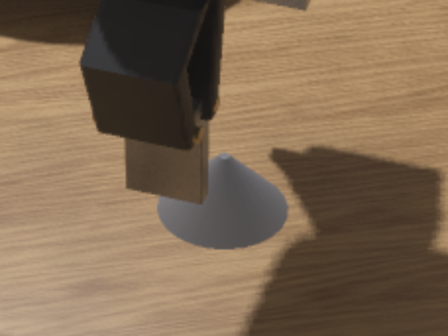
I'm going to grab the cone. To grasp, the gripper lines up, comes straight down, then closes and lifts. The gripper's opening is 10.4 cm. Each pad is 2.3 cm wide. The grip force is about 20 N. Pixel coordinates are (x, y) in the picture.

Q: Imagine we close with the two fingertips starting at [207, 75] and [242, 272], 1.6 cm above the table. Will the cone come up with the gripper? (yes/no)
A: no
